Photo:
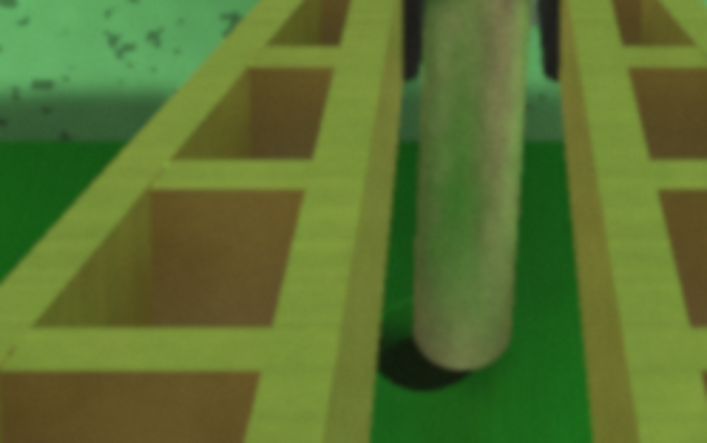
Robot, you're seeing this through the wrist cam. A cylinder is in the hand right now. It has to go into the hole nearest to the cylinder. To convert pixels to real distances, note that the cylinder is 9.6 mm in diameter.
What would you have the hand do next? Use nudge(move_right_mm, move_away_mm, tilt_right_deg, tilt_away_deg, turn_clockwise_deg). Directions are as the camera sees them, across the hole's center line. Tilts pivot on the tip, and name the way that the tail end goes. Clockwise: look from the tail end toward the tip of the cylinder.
nudge(-3.6, -0.1, -2, 0, 0)
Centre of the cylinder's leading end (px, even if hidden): (461,338)
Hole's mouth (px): (425,341)
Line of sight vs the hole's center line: 41°
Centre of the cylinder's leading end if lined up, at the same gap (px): (425,339)
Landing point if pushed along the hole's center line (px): (461,340)
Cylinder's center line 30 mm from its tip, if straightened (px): (459,100)
